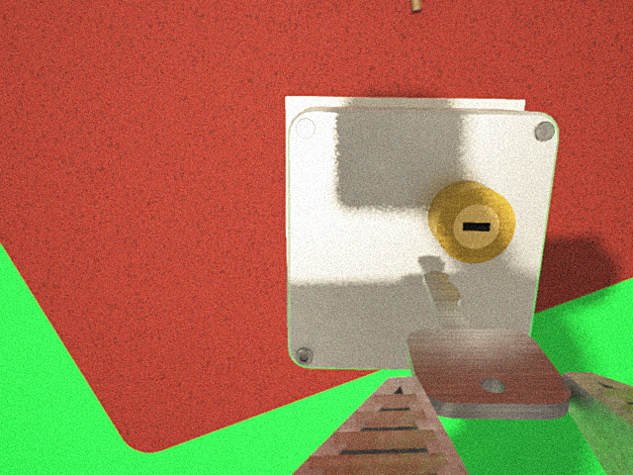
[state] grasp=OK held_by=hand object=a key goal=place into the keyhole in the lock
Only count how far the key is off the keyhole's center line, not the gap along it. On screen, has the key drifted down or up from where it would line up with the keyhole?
Down
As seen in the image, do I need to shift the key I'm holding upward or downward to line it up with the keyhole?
upward
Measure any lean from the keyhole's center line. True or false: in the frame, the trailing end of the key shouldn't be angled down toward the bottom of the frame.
True
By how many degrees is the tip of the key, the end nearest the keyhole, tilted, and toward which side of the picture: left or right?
2° to the right
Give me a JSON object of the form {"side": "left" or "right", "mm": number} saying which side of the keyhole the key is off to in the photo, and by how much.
{"side": "left", "mm": 14}
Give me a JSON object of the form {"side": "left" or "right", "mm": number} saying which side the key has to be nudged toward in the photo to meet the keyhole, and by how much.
{"side": "right", "mm": 14}
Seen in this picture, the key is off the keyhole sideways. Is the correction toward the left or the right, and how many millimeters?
Toward the right, 14 mm
